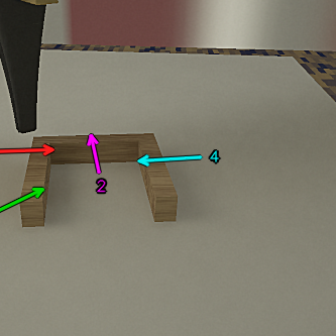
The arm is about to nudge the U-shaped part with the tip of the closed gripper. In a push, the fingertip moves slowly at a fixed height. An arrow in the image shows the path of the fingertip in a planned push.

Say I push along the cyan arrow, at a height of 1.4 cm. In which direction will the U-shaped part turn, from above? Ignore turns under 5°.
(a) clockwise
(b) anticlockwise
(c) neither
c

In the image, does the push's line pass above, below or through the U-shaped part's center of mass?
Through it

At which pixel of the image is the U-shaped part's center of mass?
(95, 166)

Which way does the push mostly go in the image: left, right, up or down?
left
